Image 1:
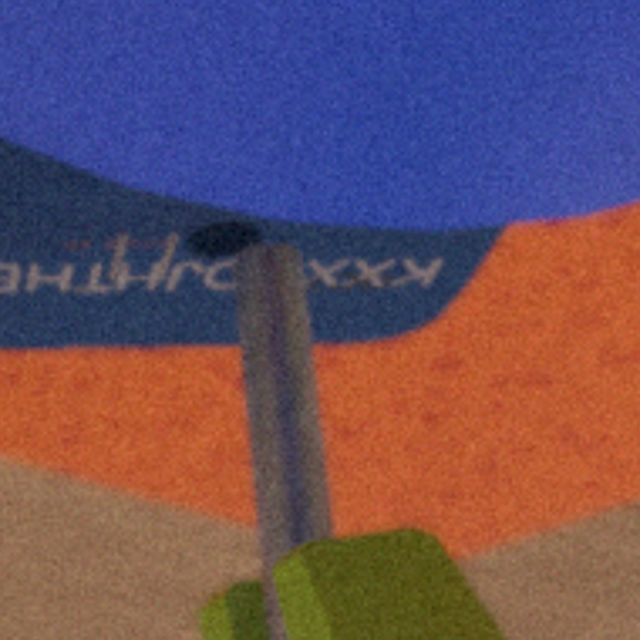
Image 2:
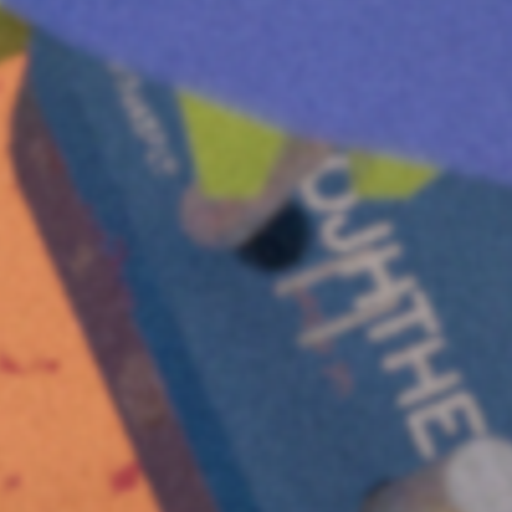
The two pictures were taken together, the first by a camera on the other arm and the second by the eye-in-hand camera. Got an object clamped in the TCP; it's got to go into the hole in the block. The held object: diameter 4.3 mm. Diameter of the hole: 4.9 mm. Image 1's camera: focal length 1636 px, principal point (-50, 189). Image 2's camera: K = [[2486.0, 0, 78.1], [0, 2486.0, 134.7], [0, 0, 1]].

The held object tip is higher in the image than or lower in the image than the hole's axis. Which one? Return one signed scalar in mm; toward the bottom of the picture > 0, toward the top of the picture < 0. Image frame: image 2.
-0.4
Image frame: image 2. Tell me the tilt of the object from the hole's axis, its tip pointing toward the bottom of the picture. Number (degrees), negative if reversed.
-1
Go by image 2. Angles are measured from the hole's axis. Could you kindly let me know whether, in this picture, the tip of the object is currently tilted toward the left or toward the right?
The tip is tilted toward the left.
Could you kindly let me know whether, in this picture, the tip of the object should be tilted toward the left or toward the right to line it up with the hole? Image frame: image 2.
The tip should be tilted toward the right.
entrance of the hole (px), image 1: (223, 241)
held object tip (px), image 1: (266, 259)
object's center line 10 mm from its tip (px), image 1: (283, 409)
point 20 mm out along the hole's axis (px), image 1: (265, 540)
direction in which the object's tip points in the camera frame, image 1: [0.00, -0.87, 0.49]
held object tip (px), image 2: (217, 212)
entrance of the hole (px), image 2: (270, 231)
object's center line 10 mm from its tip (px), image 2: (253, 174)
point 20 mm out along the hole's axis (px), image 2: (339, 145)
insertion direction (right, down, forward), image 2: [-0.10, 0.26, 0.96]
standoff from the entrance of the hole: 3.0 mm
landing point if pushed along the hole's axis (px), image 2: (209, 224)
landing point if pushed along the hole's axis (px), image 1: (260, 217)
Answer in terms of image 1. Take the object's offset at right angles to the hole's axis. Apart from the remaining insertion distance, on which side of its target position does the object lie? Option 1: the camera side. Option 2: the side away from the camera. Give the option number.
1
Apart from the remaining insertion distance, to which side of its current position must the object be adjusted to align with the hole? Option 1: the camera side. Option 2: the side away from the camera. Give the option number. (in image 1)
2
